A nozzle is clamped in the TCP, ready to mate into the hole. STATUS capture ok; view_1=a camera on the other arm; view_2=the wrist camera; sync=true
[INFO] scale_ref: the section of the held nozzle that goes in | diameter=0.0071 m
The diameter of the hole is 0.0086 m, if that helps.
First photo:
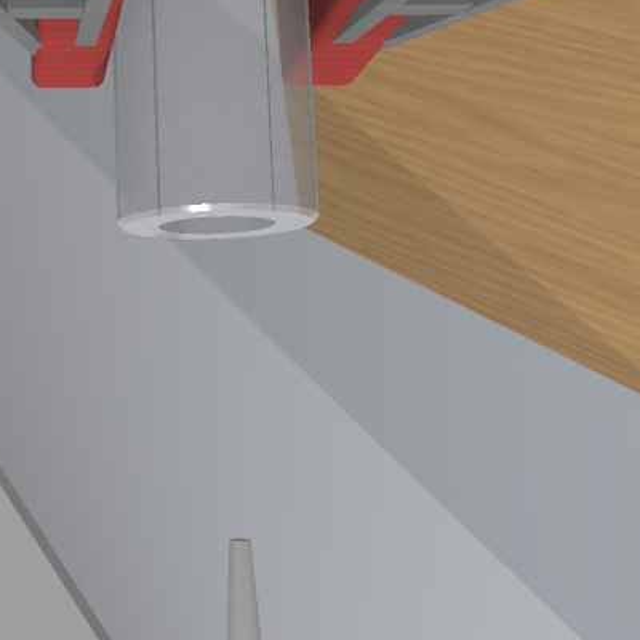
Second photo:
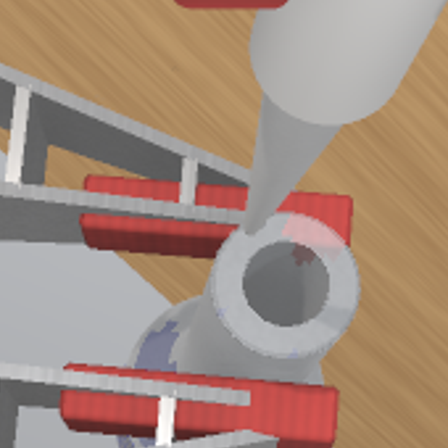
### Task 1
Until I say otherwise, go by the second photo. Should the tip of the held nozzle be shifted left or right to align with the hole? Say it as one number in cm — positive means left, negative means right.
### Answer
-0.56

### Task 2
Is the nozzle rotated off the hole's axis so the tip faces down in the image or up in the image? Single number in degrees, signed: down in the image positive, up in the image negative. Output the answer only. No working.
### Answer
0

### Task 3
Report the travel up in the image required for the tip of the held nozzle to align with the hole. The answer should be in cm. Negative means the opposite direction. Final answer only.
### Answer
-0.02
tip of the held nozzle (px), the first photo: (240, 539)
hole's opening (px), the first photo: (216, 225)
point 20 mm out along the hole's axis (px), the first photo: (226, 500)
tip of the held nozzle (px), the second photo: (251, 227)
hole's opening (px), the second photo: (286, 283)
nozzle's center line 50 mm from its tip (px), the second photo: (337, 28)
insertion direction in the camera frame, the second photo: [-0.02, 0.22, 0.98]
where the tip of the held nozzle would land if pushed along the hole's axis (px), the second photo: (228, 281)
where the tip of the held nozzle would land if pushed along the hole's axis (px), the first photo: (227, 213)

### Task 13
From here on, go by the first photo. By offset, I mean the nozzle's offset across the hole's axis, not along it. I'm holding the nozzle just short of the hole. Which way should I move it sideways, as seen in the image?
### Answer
Left.

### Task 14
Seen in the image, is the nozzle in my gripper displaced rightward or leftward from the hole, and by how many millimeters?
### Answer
Rightward, 0.8 mm
